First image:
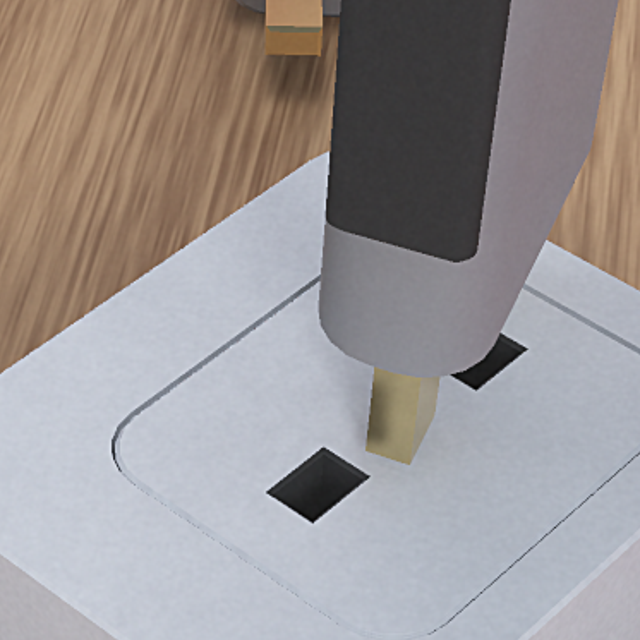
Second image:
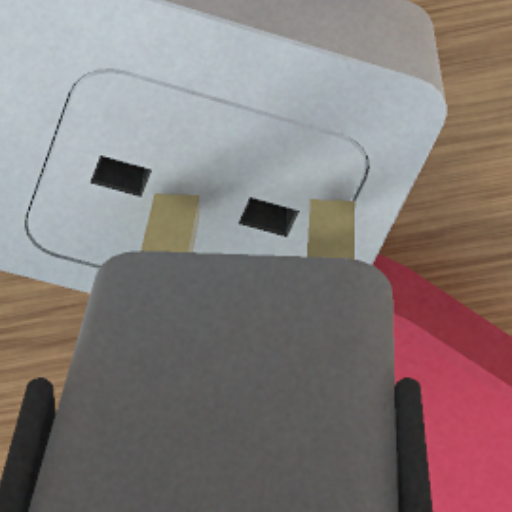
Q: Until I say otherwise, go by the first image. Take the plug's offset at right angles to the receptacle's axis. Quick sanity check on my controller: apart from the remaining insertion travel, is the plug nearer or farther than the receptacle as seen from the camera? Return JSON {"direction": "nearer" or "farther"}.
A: {"direction": "farther"}

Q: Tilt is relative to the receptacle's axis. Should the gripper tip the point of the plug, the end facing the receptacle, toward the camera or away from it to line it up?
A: Toward the camera

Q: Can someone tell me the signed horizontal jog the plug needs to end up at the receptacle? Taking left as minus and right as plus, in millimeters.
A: -2.9 mm

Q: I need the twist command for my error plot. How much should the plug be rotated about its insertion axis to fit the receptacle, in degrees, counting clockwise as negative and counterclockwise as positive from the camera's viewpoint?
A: -19°
